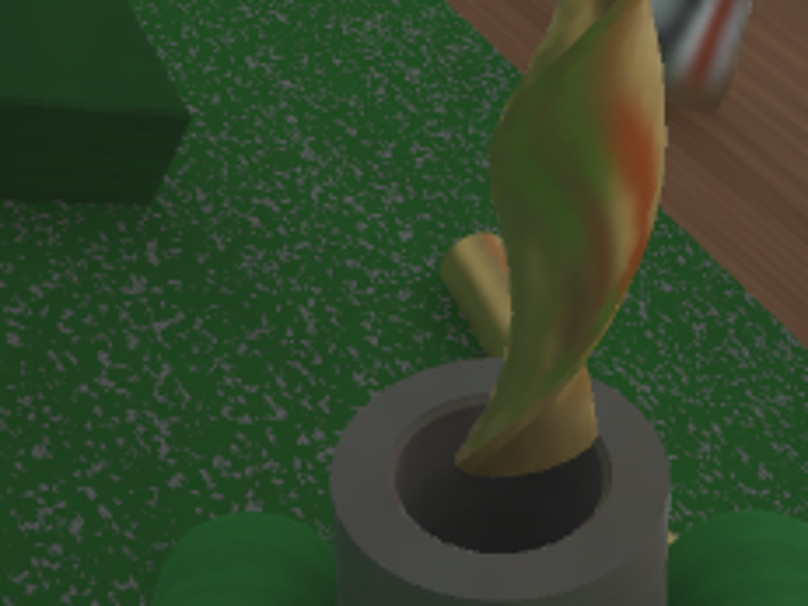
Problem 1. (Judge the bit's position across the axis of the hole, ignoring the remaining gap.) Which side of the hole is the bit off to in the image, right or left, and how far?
Right, 1.7 mm
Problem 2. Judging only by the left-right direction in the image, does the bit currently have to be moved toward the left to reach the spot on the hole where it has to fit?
Yes
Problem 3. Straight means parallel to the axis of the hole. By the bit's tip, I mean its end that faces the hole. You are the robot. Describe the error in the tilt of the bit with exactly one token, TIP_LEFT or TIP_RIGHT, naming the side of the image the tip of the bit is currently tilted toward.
TIP_LEFT
